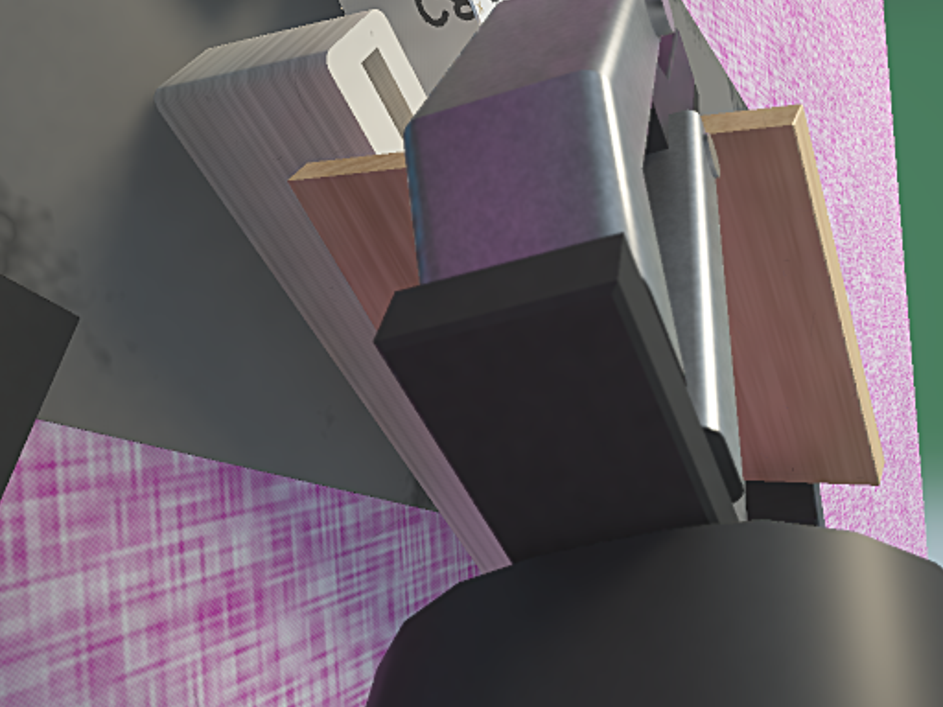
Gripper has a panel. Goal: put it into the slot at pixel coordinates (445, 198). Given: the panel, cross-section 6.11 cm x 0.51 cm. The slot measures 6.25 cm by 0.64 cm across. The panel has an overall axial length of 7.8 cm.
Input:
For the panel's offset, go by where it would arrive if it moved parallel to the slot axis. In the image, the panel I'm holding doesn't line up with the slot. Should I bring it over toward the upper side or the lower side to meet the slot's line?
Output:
upper

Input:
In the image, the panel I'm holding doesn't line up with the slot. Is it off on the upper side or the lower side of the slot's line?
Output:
lower

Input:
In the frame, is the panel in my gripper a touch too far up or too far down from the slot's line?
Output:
down

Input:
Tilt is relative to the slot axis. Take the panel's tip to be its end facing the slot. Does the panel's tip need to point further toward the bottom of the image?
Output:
Yes

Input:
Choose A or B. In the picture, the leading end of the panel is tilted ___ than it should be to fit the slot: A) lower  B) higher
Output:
B

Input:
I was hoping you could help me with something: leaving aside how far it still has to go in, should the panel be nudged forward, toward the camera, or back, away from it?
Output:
back

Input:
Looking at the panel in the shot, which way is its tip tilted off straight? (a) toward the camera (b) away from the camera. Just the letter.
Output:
b

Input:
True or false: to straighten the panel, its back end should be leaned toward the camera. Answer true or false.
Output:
false

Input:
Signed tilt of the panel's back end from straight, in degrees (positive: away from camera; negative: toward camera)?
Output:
-4°

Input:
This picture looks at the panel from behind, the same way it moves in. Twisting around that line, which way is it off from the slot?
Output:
Clockwise.
